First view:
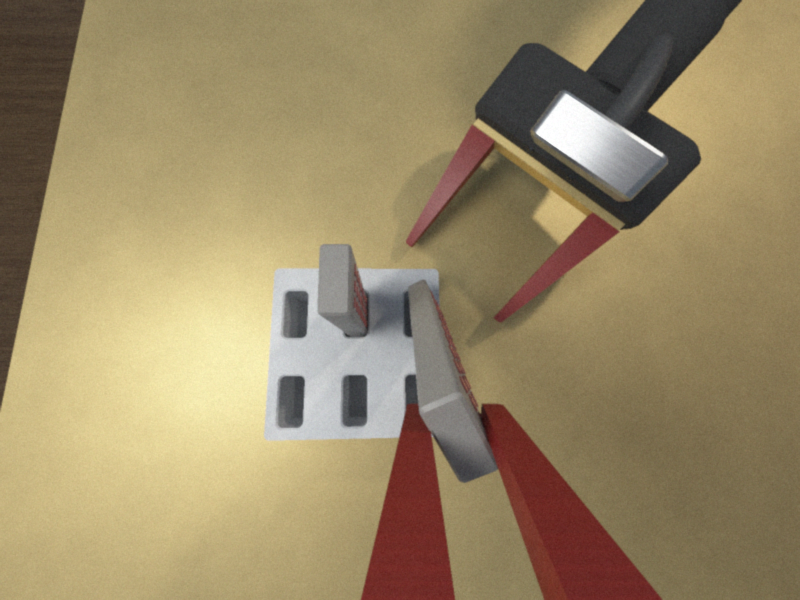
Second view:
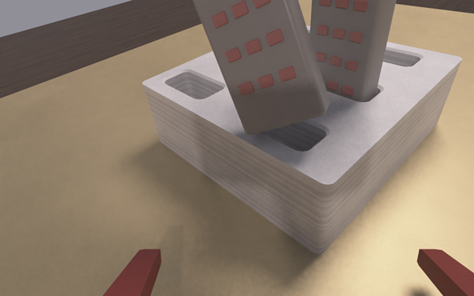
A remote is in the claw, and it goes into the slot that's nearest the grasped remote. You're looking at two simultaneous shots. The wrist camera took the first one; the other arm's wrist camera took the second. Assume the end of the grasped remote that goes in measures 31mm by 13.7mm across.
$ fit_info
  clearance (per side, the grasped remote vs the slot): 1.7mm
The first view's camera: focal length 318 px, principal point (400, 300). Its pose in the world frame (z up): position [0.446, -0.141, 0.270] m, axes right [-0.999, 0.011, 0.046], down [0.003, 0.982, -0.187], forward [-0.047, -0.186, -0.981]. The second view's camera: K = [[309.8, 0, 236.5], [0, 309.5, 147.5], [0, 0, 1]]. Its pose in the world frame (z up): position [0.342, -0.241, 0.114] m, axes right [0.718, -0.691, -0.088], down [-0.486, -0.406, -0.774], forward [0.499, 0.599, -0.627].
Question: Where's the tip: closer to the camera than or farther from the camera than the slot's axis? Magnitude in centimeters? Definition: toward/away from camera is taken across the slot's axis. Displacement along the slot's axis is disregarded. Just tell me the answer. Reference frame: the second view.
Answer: 1.0 cm closer
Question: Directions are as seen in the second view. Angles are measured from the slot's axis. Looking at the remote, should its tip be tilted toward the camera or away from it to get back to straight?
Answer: away
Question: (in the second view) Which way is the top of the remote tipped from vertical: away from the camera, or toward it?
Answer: away
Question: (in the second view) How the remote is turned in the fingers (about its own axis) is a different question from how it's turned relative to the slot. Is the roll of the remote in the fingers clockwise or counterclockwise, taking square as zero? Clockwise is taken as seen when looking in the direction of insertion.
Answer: Counterclockwise
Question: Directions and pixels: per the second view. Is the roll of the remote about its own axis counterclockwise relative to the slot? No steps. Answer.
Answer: Yes
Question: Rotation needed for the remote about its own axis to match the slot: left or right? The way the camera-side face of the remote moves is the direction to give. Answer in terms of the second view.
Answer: Left
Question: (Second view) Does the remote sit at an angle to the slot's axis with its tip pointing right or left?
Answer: Right
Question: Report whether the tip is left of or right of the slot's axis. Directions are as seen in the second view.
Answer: Right
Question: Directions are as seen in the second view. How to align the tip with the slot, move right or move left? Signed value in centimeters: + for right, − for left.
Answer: -0.2
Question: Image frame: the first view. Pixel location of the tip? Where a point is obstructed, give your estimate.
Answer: (425, 300)
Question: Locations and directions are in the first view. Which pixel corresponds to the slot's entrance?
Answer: (415, 313)
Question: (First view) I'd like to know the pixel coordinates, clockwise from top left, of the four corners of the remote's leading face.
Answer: (409, 287), (423, 280), (440, 314), (426, 320)
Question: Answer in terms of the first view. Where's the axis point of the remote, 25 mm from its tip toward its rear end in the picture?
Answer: (428, 312)
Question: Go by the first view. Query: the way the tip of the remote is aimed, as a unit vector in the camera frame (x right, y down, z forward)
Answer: [0.00, -0.29, 0.96]
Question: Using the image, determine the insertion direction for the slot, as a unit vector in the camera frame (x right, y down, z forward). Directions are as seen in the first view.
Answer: [-0.05, 0.19, 0.98]
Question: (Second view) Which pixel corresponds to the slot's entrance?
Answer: (282, 124)
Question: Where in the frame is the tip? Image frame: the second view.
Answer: (287, 121)
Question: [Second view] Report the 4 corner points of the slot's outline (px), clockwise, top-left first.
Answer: (238, 118), (265, 102), (330, 130), (303, 152)
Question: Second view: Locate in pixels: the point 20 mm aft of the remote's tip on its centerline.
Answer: (269, 69)
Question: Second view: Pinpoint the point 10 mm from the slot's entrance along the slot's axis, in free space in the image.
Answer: (282, 103)
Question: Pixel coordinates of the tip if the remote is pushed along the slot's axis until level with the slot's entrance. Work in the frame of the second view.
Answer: (287, 138)
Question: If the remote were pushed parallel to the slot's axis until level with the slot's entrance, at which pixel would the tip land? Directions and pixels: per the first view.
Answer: (423, 303)
